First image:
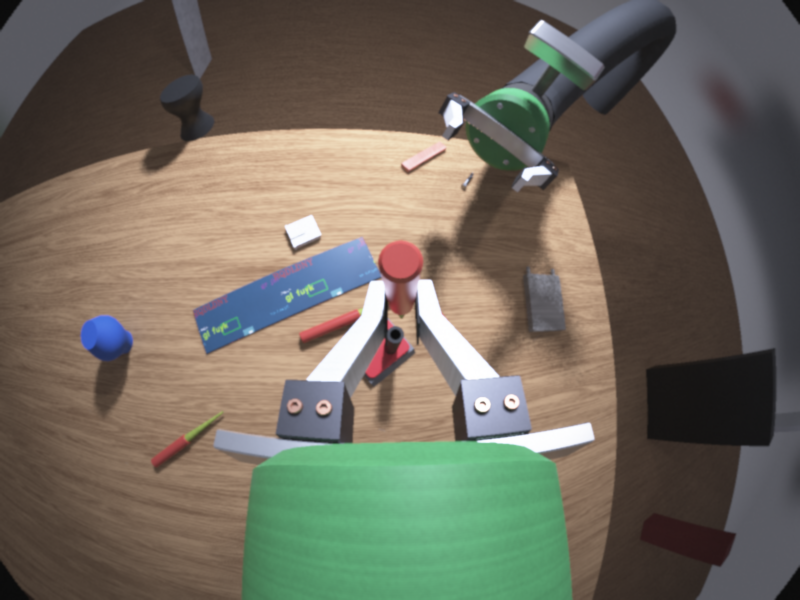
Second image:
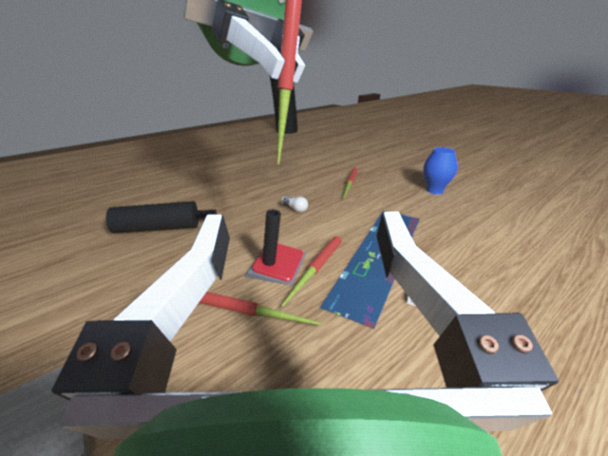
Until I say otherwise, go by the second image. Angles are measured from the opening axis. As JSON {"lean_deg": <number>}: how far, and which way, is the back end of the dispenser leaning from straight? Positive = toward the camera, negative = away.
{"lean_deg": -11.0}

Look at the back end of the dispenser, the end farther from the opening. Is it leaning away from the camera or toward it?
Away
